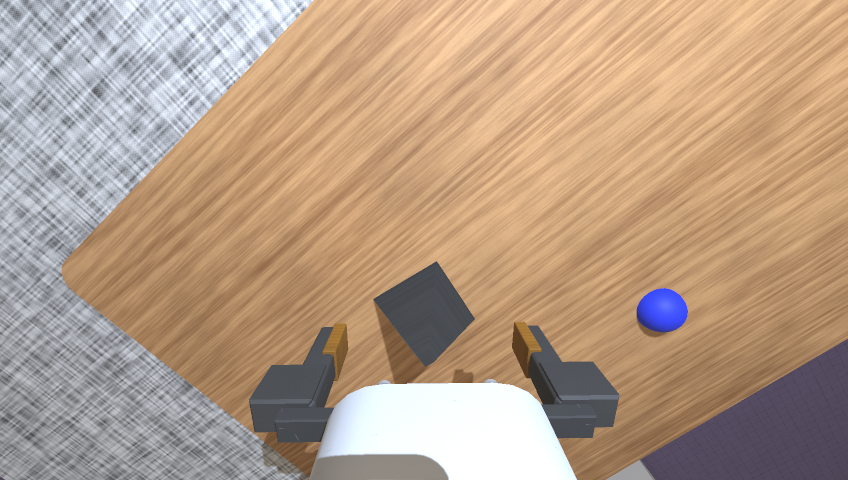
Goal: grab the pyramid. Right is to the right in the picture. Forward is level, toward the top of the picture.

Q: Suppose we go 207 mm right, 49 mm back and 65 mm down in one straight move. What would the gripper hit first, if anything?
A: Nothing
